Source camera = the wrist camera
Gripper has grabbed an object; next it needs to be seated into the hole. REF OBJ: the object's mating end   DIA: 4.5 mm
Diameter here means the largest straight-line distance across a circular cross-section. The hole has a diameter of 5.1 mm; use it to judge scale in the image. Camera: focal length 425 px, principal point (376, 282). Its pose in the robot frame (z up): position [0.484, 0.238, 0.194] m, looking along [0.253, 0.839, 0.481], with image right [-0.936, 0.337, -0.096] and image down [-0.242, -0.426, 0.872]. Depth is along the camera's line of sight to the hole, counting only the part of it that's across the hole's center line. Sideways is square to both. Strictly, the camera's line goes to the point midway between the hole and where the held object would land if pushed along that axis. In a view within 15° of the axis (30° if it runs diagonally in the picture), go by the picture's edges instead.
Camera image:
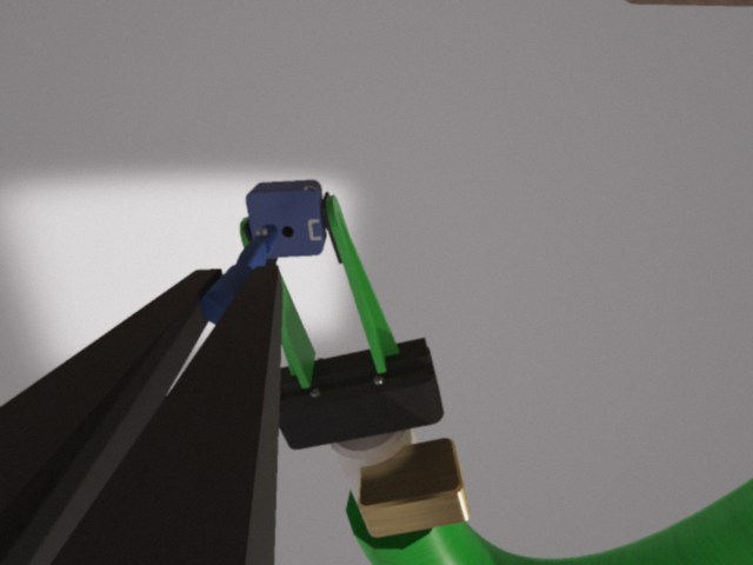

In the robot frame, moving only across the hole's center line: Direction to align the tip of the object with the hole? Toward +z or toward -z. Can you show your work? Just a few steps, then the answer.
Move to the right ≈ 5.9 mm, along [-0.84, 0.29, 0.46]
Move away from the viewer ≈ 0.9 mm, along [0.42, -0.19, 0.89]
z: 5.9 × 0.46 + 0.9 × 0.89 = 3.5 mm
So: +z

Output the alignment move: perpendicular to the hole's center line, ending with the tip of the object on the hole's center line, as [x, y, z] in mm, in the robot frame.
[-4.6, 1.5, 3.5]

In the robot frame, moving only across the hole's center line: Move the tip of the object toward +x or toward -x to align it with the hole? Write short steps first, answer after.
Move to the right ≈ 5.9 mm, along [-0.84, 0.29, 0.46]
Move away from the viewer ≈ 0.9 mm, along [0.42, -0.19, 0.89]
x: 5.9 × -0.84 + 0.9 × 0.42 = -4.6 mm
So: -x

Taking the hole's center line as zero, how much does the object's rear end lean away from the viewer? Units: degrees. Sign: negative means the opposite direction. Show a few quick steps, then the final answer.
Tip at (272, 229)
50 mm back along its center line: (236, 286)
If it were straight, that would be at (236, 286)
The difference has a component of 0.0 px away from the viewer
At about 2.96 px/mm, that's 0.0 / 2.96 = 0.0 mm
Its rear end leans asin(0.0 / 50) = 0° that way
So: 0

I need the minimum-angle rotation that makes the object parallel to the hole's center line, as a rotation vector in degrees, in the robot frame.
[0, 0, 0]

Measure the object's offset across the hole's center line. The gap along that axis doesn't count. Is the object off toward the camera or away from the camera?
toward the camera

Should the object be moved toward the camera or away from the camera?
away from the camera

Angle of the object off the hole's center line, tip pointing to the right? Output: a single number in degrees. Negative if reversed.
0

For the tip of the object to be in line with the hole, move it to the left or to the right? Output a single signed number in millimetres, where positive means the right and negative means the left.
5.9

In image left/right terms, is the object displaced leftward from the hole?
Yes

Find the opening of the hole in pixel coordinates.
(287, 231)

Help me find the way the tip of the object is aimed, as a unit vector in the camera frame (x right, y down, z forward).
[-0.01, -0.45, 0.90]

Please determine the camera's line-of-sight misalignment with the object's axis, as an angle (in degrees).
23

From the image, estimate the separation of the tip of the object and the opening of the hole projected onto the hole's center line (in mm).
8.0

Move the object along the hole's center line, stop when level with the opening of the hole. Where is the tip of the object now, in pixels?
(276, 222)
